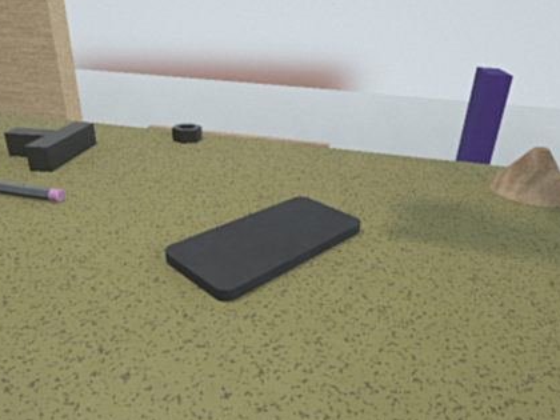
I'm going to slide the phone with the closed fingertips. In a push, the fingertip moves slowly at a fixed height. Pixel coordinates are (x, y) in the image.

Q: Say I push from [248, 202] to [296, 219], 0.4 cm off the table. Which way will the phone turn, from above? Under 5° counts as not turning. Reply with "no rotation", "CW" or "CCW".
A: CW
